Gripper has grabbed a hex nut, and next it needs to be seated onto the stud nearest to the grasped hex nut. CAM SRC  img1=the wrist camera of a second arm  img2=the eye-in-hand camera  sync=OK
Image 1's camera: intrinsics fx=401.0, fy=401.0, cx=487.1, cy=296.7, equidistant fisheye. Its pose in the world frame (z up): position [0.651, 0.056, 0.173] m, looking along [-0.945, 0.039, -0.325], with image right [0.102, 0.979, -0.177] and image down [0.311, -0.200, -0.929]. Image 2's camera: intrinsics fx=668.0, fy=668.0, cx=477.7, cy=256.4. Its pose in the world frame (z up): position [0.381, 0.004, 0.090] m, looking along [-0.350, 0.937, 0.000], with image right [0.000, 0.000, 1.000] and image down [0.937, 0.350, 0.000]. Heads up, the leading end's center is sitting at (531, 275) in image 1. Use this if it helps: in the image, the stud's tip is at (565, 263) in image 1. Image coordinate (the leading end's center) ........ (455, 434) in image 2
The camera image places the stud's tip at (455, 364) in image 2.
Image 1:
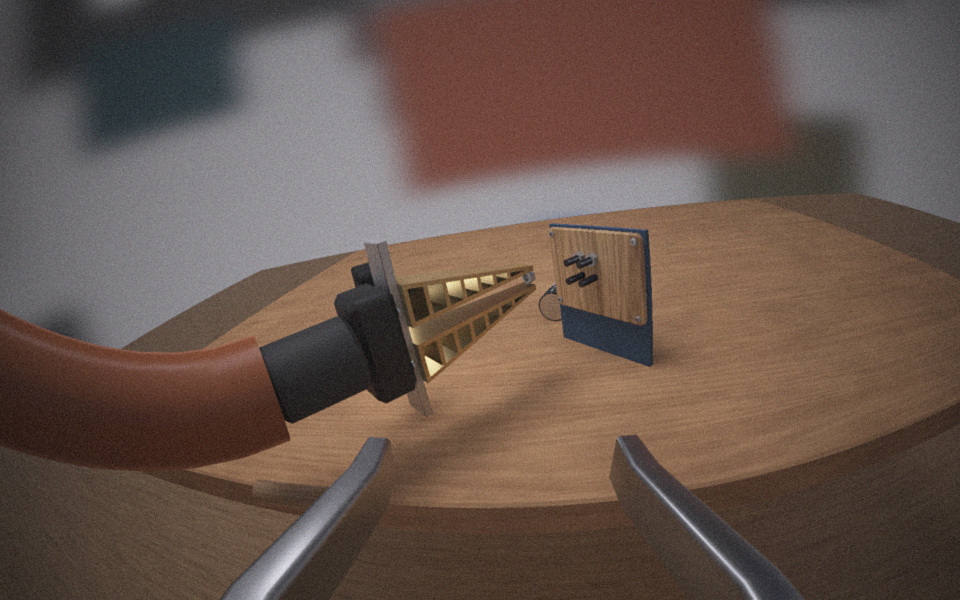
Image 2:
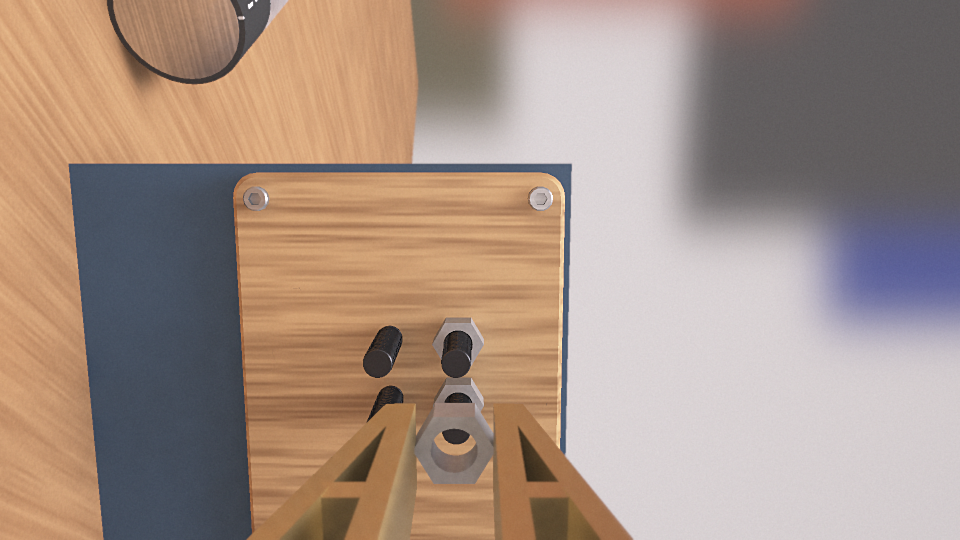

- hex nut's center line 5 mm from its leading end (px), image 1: (526, 277)
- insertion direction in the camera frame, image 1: [0.80, -0.33, 0.50]
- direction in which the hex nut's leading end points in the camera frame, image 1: [0.80, -0.33, 0.51]
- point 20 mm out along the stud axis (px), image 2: (452, 401)
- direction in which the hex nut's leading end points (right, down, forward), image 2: [0.00, -0.16, 0.99]
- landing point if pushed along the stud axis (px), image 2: (461, 358)
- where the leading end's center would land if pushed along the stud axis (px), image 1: (564, 261)
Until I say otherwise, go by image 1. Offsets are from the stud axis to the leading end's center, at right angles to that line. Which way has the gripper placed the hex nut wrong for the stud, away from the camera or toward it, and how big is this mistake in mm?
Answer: Away from the camera, 0.7 mm.
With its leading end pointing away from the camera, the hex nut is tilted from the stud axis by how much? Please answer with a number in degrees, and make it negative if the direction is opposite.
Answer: +1
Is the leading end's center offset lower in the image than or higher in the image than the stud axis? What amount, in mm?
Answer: higher, 1.5 mm
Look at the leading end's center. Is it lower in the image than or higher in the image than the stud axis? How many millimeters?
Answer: higher, 1.5 mm
